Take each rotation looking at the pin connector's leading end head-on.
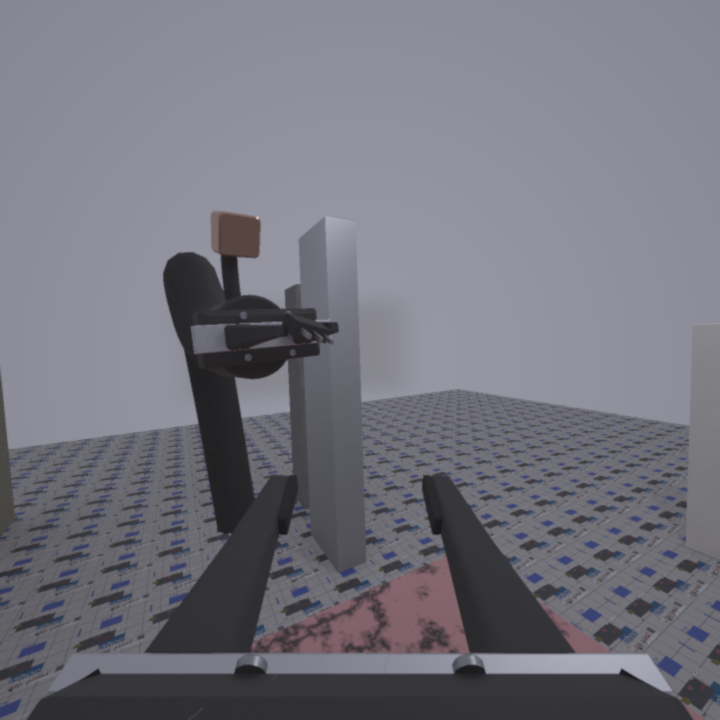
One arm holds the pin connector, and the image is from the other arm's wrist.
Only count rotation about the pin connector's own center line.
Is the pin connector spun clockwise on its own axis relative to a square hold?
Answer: Yes
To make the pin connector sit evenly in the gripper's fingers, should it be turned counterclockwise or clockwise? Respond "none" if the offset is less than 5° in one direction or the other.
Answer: Counterclockwise
